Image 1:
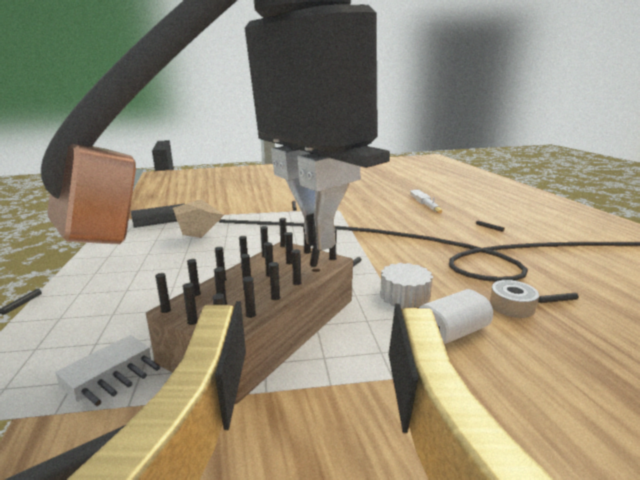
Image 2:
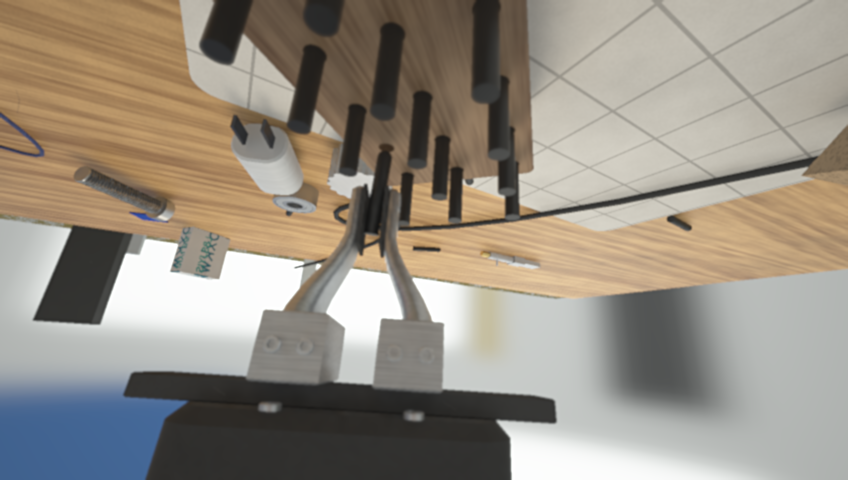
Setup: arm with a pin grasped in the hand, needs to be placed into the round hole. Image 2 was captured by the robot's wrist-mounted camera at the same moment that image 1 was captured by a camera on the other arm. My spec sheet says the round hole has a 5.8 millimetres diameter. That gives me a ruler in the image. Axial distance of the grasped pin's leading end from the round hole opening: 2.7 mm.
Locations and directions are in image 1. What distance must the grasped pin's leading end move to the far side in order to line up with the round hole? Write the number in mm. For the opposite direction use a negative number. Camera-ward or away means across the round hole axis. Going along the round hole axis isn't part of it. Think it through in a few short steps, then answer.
Image 1: leading end at (312, 267), round hole at (315, 270)
Image 2: leading end at (386, 151), round hole at (386, 147)
Let g be the gap along the axis, d the offset away from image 1's camera, and s the offset to the right in image 1
s ≈ -1.9 mm
In image 1 it looks 1.9 mm out along the axis: 0.9 g + 0.44 d = 1.9
In image 2 it looks -0.1 mm across the axis (right is positive): 0.88 d - 0.47 s = -0.1
Solving: g = 2.7 mm, d = -1.1 mm
Answer: +1.1

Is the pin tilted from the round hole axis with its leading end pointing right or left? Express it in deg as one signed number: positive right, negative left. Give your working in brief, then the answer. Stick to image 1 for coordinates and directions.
Leading end at (312, 267)
10 mm back along its center line: (315, 253)
If it were straight, that would be at (312, 253)
The difference has a component of 2.8 px right
At about 1.58 px/mm, that's 2.8 / 1.58 = 1.8 mm
Its rear end leans asin(1.8 / 10) = 10° that way, so its leading end points left
Answer: -10
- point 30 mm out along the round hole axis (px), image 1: (315, 226)
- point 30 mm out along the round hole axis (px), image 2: (377, 225)
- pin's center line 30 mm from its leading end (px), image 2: (370, 234)
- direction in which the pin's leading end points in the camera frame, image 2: [0.15, -0.98, 0.15]
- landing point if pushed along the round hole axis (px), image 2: (386, 144)
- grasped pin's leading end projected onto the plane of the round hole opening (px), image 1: (313, 271)
